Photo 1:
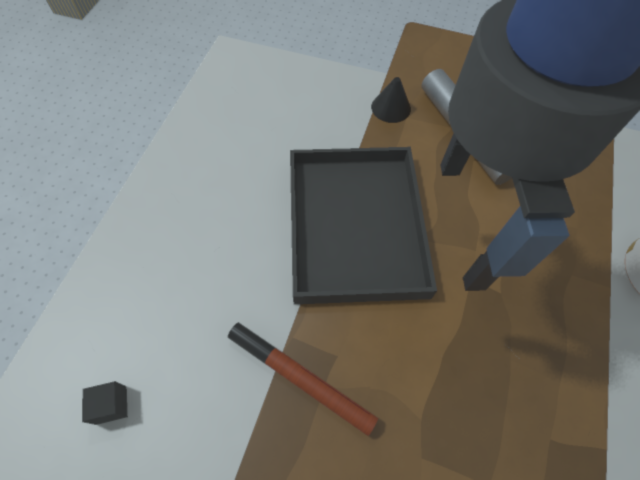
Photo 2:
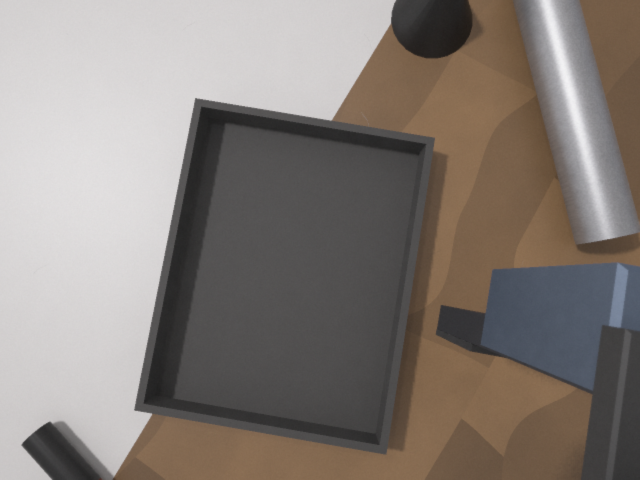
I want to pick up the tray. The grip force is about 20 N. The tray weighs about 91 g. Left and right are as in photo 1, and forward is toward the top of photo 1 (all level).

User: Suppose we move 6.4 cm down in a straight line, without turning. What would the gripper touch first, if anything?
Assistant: Nothing
